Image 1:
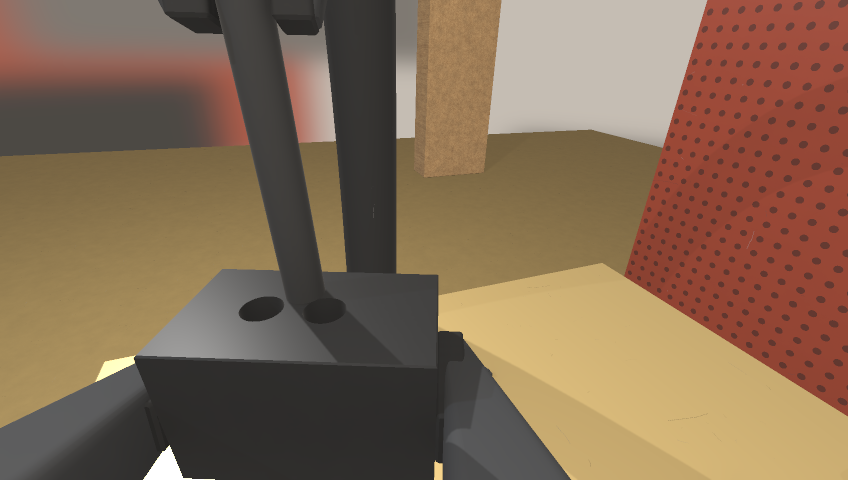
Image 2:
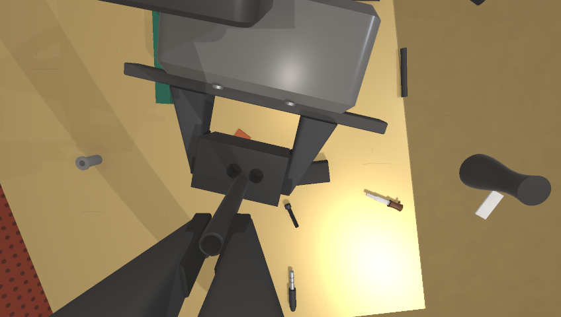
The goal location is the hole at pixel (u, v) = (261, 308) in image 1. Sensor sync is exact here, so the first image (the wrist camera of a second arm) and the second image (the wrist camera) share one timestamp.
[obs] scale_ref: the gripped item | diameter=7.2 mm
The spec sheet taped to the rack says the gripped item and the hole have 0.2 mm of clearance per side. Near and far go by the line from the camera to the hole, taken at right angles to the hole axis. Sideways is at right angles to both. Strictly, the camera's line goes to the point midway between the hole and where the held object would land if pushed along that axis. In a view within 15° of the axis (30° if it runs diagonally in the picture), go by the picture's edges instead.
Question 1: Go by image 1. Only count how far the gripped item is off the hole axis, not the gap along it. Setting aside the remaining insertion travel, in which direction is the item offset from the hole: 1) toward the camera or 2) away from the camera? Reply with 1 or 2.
2

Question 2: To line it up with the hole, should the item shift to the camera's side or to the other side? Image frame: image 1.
the camera's side

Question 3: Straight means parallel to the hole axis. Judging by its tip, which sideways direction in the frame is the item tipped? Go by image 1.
Right

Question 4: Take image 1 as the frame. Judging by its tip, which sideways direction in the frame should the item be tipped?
Left
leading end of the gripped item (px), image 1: x=305, y=292
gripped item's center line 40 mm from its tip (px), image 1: x=256, y=56
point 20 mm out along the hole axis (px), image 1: x=239, y=201
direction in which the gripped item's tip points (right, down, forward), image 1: [0.04, 0.89, 0.45]
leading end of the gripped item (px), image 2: x=241, y=182
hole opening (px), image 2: x=255, y=175
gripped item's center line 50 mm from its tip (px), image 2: x=218, y=229
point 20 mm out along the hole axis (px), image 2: x=249, y=188
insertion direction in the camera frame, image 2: [0.04, -0.20, 0.98]
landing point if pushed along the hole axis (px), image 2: x=241, y=182
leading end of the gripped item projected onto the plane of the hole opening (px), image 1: x=306, y=294
